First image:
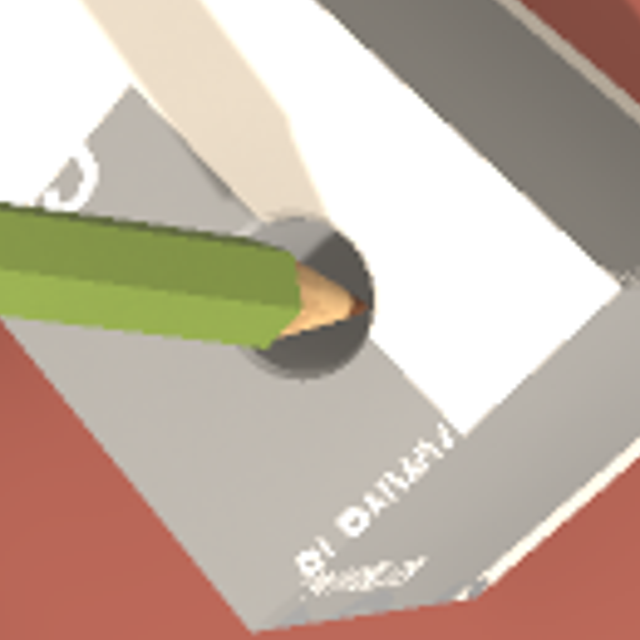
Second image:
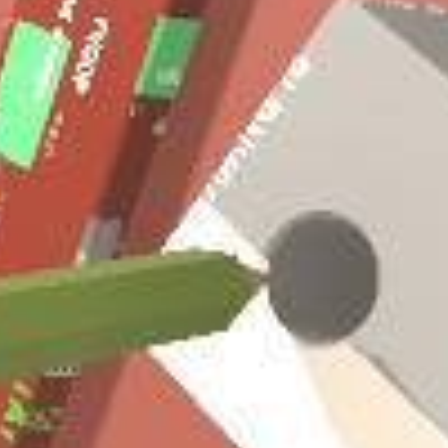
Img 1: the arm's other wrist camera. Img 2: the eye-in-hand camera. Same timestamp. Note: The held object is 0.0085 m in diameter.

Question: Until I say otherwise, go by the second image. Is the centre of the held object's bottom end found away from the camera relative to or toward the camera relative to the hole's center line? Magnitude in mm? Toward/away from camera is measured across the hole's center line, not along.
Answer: away, 6 mm

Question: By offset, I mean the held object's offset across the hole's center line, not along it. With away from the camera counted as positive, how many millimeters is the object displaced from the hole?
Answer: 6 mm

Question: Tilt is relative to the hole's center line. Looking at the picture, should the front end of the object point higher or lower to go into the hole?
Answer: lower

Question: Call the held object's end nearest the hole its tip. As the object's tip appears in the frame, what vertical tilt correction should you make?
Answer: Tip tilted down

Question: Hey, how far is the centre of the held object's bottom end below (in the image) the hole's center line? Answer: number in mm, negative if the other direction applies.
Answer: 0

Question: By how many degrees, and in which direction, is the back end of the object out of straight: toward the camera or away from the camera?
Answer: 10°, toward the camera

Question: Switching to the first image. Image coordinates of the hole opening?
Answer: [293, 294]

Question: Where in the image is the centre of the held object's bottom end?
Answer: [362, 307]

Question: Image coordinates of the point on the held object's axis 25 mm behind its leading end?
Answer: [105, 272]

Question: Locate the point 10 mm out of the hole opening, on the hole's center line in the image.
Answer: [212, 297]

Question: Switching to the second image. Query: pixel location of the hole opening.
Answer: [317, 280]

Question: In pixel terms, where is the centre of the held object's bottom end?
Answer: [264, 278]

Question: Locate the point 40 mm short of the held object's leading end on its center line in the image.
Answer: [37, 322]

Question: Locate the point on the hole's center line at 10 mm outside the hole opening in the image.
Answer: [251, 279]

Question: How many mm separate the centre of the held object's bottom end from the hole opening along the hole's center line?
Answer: 0 mm

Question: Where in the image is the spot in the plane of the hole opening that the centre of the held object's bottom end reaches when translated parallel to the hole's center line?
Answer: [265, 278]

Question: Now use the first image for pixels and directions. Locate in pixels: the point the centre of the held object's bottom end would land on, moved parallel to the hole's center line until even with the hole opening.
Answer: [364, 306]

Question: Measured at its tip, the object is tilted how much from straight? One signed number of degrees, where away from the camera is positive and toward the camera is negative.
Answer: -8°

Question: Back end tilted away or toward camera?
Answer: away
